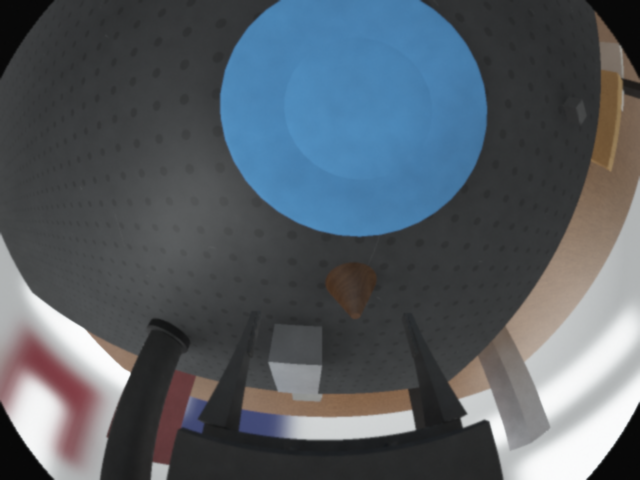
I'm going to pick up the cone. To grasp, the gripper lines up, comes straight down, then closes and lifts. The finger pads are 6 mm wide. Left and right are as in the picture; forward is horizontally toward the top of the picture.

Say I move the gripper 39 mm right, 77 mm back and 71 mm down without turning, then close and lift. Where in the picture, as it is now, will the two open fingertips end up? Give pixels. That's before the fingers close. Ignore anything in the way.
[325, 307] and [402, 306]

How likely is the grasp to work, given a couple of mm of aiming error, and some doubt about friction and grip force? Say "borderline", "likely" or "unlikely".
unlikely

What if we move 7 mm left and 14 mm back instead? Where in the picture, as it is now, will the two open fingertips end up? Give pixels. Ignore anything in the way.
[255, 326] and [387, 329]

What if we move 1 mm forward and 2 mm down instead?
[261, 309] and [401, 311]
